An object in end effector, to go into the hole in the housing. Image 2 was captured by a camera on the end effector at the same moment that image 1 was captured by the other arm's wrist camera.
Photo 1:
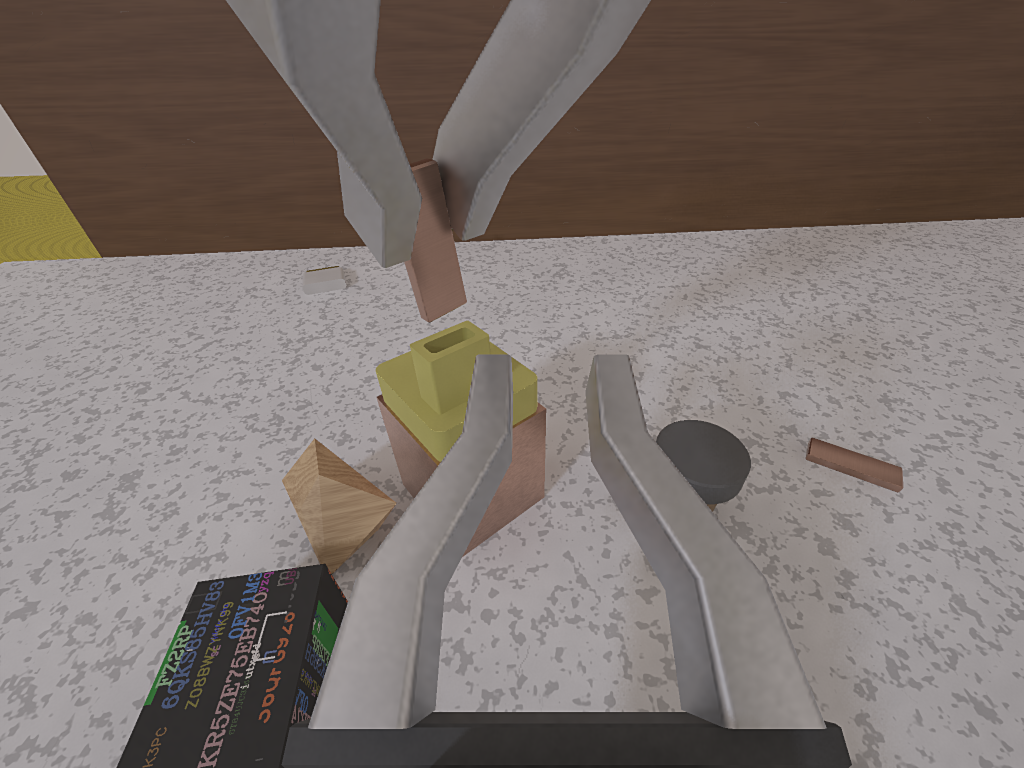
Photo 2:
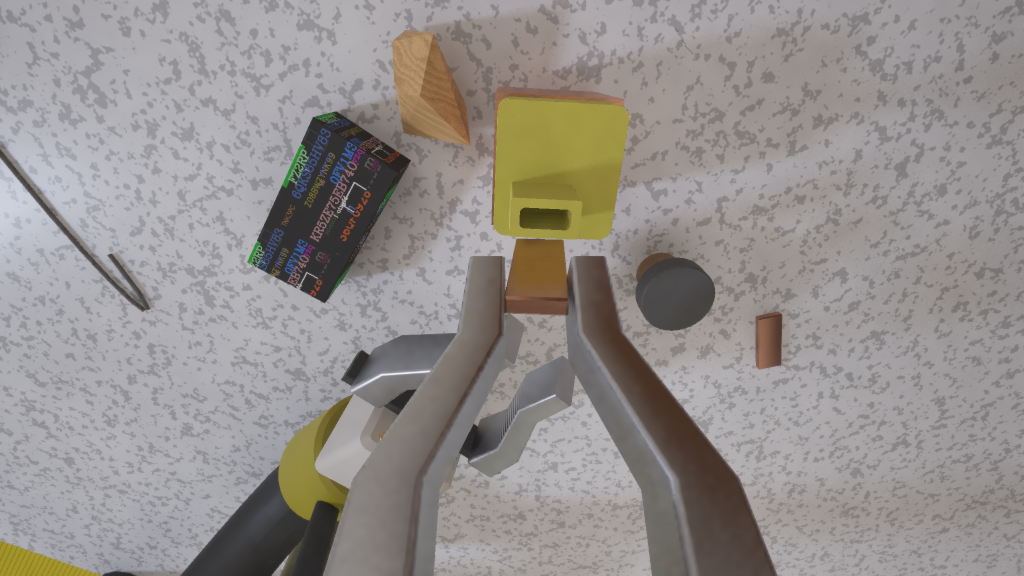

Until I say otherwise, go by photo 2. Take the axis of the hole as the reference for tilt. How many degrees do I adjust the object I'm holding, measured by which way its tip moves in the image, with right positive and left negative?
-5°
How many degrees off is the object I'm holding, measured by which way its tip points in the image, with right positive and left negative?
5°
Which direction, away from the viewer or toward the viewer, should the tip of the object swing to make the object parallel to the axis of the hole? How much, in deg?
3° toward
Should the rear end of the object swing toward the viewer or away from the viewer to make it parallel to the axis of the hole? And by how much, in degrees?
3° away
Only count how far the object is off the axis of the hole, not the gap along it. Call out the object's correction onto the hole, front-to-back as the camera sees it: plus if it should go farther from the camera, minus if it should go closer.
-3.7 mm
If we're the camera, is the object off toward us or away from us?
away from us
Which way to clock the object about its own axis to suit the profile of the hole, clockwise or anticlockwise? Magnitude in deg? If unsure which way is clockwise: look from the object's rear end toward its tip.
3° clockwise
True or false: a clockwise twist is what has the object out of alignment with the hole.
False
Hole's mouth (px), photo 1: (449, 339)
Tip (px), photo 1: (444, 311)
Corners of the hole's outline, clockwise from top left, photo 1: (421, 344), (465, 326), (477, 334), (432, 354)
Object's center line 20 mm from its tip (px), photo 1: (430, 255)
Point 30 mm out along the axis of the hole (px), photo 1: (438, 263)
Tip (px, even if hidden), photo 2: (539, 245)
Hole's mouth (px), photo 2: (545, 219)
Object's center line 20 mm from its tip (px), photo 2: (538, 267)
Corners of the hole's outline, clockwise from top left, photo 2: (520, 207), (572, 209), (569, 230), (518, 228)
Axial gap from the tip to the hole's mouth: 15.2 mm
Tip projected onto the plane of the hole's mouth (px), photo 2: (537, 230)
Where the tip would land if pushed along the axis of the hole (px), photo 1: (450, 348)
